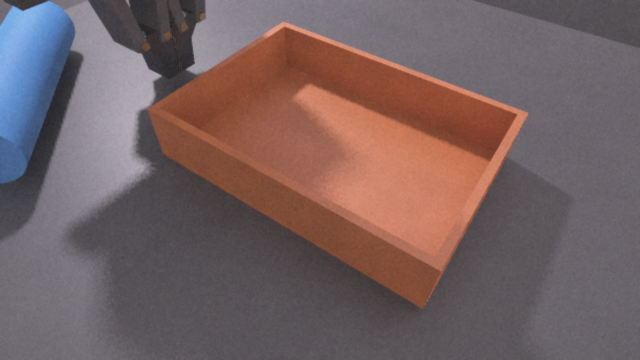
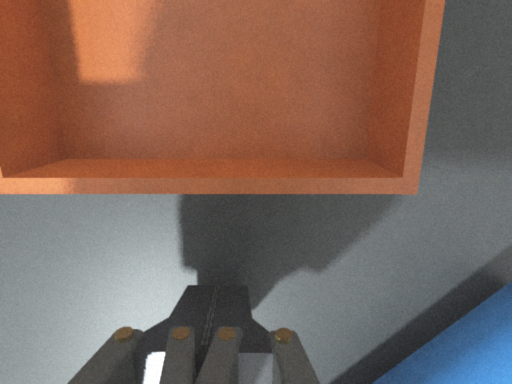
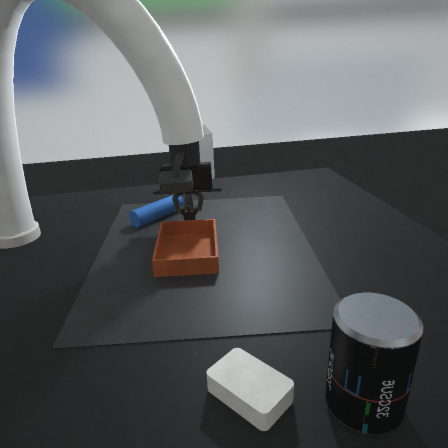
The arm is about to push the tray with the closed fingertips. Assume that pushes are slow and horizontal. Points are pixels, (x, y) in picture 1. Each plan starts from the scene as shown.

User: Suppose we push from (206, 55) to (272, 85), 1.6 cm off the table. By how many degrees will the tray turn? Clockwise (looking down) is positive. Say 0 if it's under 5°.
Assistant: 0

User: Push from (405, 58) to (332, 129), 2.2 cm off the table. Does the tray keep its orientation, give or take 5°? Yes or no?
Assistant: Yes

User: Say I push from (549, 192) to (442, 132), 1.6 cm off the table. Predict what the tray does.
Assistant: It slides, and turns counterclockwise by about 10° (seen from above).

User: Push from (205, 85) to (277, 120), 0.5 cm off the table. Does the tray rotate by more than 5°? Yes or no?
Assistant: No

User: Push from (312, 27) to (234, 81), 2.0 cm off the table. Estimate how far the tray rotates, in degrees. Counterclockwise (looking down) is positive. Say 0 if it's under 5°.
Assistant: 35

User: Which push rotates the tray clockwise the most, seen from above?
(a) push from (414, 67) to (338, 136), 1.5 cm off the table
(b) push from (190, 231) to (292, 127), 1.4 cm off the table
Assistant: (b)

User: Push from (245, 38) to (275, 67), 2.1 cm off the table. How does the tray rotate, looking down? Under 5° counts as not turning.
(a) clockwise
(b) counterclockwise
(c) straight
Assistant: c

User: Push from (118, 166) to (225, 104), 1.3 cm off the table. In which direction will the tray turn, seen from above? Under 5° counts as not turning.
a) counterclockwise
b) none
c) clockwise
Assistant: c

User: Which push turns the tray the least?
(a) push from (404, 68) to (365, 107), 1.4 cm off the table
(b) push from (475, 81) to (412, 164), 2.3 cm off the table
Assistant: (a)

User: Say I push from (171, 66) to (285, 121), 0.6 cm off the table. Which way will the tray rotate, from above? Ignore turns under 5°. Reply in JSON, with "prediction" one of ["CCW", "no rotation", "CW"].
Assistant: {"prediction": "no rotation"}
